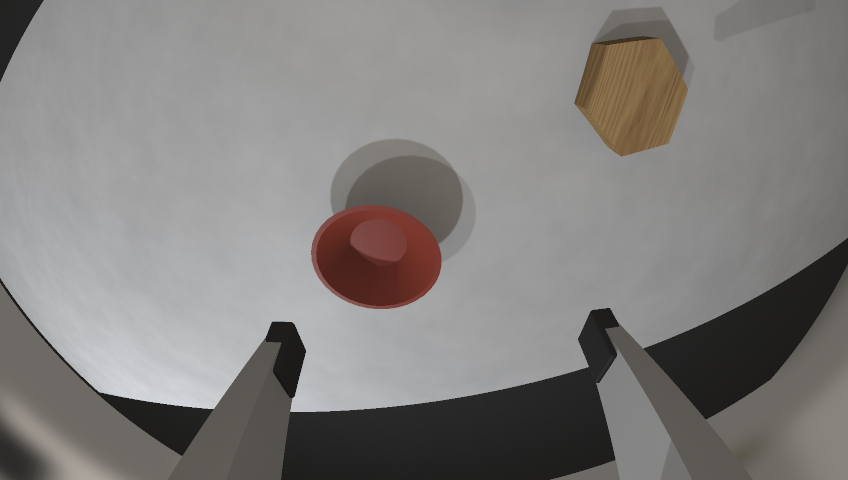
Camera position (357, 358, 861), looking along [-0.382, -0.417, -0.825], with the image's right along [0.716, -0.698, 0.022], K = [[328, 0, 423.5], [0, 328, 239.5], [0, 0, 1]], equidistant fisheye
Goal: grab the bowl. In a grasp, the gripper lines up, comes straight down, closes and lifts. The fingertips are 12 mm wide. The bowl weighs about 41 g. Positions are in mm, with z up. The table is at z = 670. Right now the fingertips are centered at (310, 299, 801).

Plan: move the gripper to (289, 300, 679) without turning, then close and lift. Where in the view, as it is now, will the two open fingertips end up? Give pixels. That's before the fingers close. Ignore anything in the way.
(334, 197) and (474, 192)

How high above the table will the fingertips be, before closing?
9 mm

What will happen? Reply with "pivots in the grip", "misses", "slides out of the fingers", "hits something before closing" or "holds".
hits something before closing

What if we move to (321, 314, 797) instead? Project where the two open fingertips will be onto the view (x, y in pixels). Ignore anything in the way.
(278, 284) and (589, 274)

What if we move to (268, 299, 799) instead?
(253, 374) and (479, 378)

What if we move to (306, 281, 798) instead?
(340, 359) and (588, 344)

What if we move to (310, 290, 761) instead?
(343, 271) and (556, 263)

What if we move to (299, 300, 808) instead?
(276, 365) and (558, 358)

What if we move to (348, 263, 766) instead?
(460, 263) and (651, 253)

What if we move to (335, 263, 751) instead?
(432, 257) and (614, 249)

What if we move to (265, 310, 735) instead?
(271, 263) and (440, 260)
